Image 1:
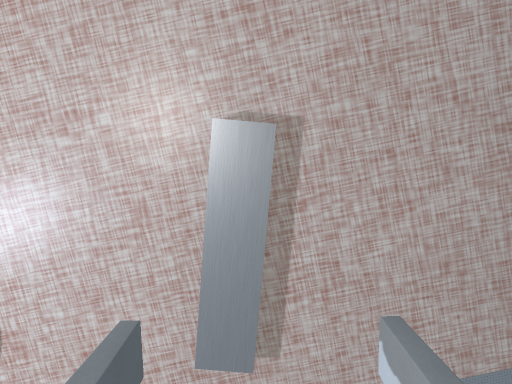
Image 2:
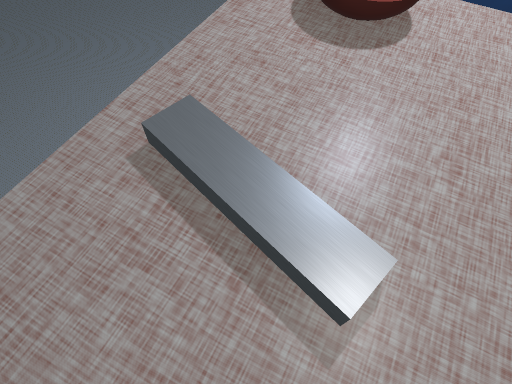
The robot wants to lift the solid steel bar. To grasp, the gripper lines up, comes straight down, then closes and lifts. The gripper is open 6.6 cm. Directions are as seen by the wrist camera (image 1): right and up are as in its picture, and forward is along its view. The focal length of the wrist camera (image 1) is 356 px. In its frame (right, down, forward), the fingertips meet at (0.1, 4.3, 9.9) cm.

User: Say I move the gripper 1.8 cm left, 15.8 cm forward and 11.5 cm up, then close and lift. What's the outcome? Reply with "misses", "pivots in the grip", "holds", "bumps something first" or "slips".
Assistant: misses

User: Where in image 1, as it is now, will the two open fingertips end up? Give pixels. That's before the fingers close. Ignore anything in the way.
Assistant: (187, 93) and (279, 91)

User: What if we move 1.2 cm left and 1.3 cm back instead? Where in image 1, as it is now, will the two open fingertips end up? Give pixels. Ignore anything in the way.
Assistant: (77, 372) and (348, 367)

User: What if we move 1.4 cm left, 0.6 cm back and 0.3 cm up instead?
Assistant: (81, 346) and (332, 342)
